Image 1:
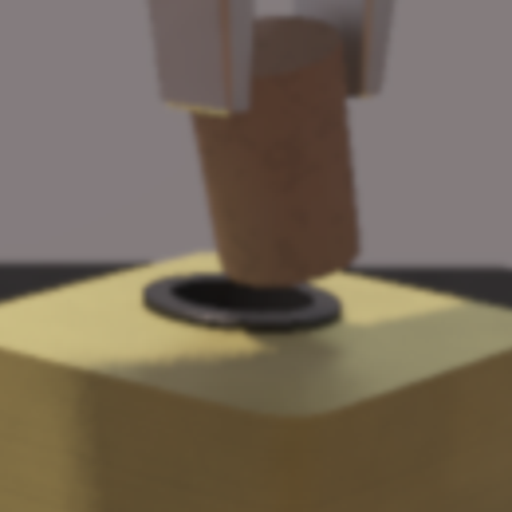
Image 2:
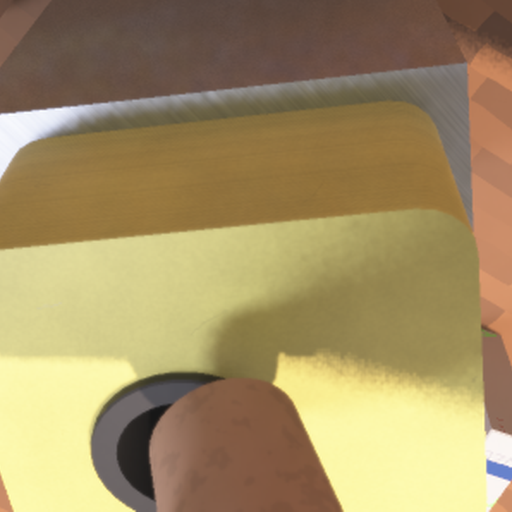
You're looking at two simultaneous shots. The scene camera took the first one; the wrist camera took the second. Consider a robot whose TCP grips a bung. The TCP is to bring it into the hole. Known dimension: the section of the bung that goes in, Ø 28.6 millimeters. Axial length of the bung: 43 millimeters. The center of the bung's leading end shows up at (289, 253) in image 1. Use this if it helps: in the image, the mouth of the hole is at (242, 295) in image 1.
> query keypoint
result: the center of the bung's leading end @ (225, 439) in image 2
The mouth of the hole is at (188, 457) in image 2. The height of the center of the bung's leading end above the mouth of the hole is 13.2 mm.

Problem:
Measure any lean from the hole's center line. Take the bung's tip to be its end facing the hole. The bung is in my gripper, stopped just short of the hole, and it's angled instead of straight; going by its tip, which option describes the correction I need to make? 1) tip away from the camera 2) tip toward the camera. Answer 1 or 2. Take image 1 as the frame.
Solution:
2
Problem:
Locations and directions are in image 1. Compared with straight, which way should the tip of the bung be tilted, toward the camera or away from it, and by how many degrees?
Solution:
Toward the camera, 13°
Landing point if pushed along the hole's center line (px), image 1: (286, 322)
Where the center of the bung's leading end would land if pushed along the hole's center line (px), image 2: (230, 385)
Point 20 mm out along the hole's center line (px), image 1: (247, 195)
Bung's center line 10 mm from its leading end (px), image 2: (238, 483)
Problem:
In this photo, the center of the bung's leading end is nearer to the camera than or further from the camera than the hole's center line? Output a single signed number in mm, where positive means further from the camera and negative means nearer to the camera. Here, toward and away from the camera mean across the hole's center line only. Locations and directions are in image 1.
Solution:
-18.9
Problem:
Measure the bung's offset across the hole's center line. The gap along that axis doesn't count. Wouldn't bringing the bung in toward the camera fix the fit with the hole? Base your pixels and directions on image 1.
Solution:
No
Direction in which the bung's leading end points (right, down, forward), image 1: [0.17, 0.95, 0.26]
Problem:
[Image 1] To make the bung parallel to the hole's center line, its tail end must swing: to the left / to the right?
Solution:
Right
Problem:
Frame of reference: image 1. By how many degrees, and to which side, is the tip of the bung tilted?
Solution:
10° to the right
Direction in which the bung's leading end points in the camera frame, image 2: [-0.25, -0.40, 0.88]
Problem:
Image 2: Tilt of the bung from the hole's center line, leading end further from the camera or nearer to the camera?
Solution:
Further
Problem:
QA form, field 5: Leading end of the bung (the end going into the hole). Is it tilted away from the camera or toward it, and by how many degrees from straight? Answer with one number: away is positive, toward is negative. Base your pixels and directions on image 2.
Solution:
2°
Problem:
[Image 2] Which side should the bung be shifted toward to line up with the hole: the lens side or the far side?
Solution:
the far side
